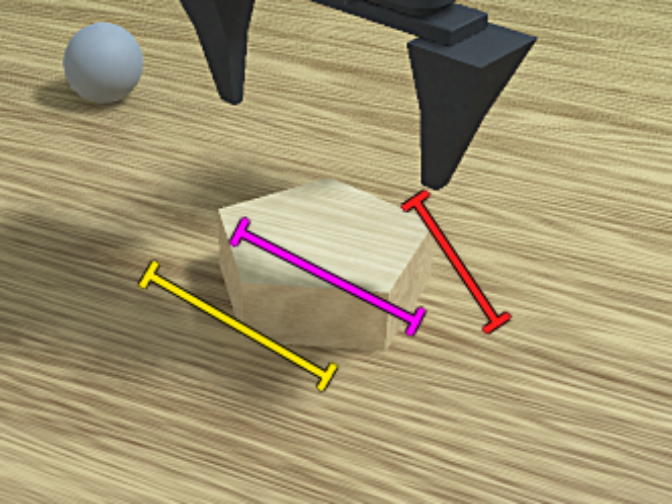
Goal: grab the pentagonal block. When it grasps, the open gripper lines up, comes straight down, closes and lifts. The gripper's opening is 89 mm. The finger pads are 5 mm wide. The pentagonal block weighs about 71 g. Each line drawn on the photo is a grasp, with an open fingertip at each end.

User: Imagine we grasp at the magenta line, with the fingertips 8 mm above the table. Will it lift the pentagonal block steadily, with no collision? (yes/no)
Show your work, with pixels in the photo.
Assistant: Open fingertips: [239, 231] and [415, 321]
Way in: clear.
The fingers overlap it by 18 mm from their tips.
Width at the pads: 77 mm
Once gripped, the pads press on it about 20° from head-on.
Weight: about 71 g
Center of mass: [321, 262], 1 mm horizontally from the middle of where it's gripped
The pads can hold that.
Answer: yes
